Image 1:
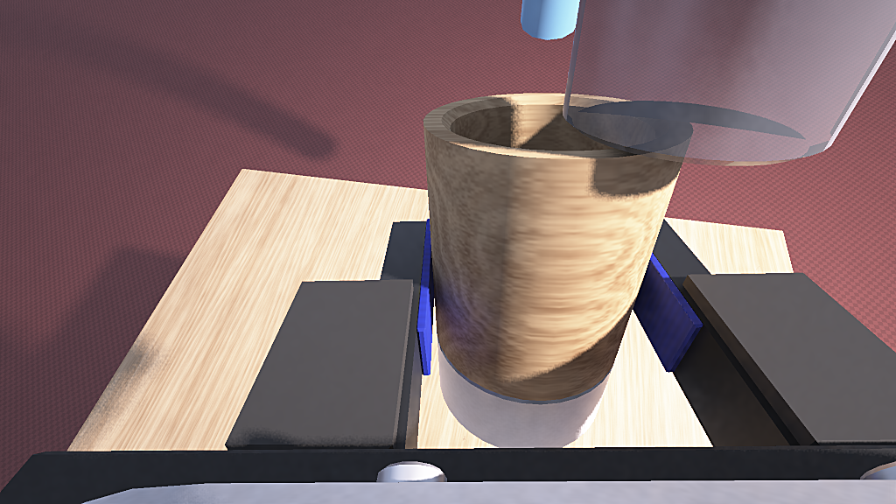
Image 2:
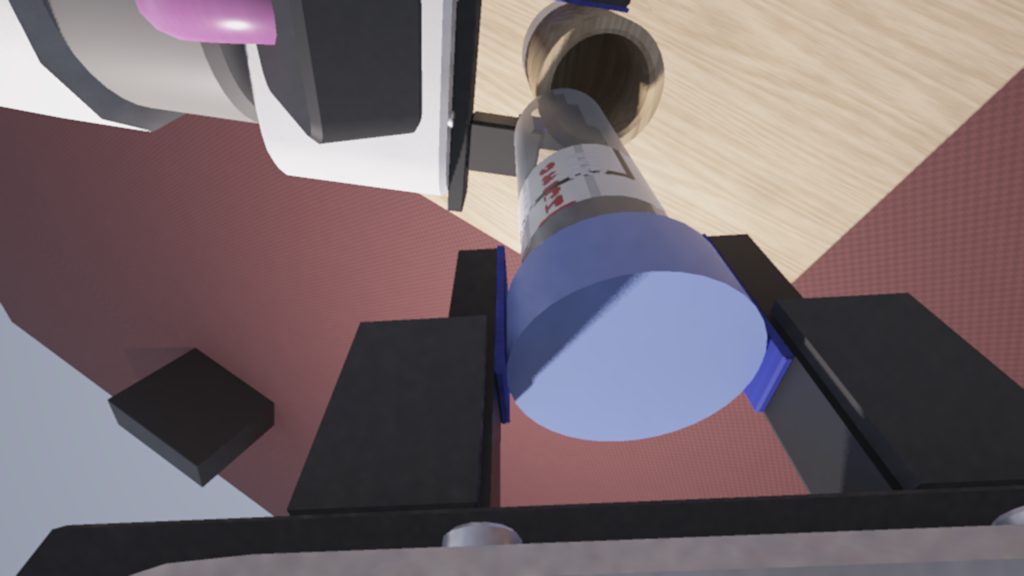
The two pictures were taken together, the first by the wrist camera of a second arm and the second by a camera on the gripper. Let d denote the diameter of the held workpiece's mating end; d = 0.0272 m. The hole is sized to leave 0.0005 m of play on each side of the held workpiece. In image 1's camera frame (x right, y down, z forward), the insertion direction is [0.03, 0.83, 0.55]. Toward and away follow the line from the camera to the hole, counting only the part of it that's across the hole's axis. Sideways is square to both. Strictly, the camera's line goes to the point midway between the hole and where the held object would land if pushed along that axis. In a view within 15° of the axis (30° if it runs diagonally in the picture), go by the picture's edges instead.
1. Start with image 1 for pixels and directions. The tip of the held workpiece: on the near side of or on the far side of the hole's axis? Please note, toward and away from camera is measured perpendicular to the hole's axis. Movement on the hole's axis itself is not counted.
near side
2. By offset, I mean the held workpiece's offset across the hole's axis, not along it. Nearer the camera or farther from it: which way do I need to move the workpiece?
Farther from it.
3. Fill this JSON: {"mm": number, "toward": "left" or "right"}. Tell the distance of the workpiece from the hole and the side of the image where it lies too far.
{"mm": 15.8, "toward": "right"}
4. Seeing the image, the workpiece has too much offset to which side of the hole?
The right
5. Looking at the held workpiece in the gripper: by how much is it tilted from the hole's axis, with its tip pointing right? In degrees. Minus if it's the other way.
-1
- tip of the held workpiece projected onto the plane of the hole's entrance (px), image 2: (559, 136)
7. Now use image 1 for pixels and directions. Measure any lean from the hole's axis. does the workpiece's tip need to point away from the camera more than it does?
no
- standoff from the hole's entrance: 0.6 mm
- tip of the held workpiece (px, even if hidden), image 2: (560, 136)
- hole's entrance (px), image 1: (548, 116)
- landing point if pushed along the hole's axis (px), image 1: (676, 131)
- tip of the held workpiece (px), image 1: (677, 125)
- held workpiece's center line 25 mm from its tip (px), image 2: (570, 171)
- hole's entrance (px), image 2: (600, 92)
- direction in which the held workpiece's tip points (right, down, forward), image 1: [0.03, 0.81, 0.59]
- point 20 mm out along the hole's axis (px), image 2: (618, 113)
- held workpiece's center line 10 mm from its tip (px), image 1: (711, 28)
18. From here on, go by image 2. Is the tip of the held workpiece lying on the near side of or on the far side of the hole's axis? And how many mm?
far side, 3.5 mm
